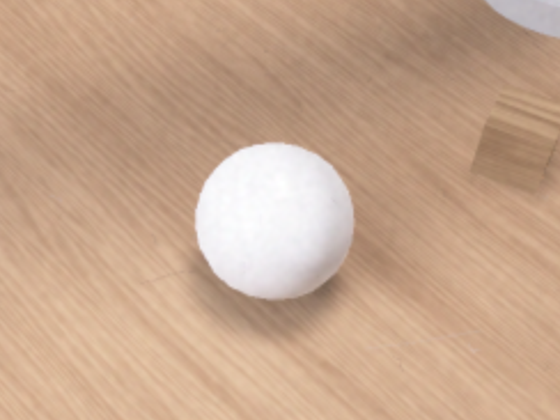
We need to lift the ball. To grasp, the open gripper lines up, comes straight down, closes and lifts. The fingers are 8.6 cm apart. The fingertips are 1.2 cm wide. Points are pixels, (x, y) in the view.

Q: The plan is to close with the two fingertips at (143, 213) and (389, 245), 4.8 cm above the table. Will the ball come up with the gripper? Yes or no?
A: No
